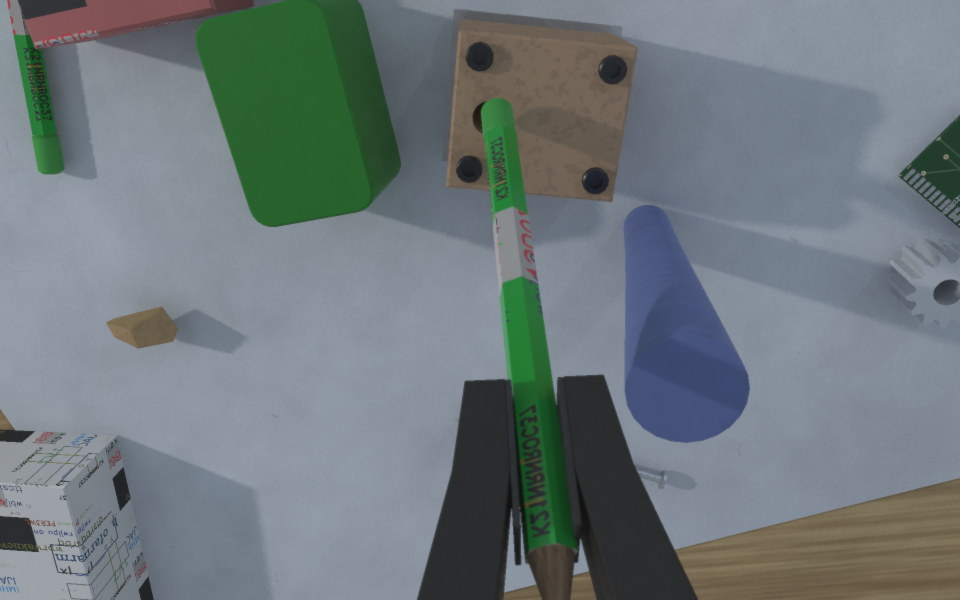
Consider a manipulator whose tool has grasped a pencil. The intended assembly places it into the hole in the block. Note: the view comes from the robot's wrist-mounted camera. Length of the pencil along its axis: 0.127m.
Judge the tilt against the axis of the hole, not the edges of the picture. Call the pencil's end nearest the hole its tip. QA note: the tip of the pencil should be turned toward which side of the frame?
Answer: Right

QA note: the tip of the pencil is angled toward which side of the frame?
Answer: Left

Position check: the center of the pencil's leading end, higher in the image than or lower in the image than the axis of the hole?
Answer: Higher

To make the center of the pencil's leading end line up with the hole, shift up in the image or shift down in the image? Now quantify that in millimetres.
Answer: Down, 2.5 mm

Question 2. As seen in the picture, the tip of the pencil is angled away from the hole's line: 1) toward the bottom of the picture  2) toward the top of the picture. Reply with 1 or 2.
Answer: 2

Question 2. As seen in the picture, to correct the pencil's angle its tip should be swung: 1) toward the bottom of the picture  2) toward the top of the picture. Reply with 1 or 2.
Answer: 1
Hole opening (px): (489, 118)
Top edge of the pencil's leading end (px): (497, 99)
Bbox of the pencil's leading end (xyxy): [485, 99, 508, 120]
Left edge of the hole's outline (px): (472, 118)
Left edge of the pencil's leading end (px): (485, 110)
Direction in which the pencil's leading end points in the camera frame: [-0.05, -0.70, 0.71]
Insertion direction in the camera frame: [-0.01, -0.40, 0.92]
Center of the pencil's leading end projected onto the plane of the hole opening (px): (496, 107)
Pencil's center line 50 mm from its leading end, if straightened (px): (503, 157)
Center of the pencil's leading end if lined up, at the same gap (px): (489, 120)
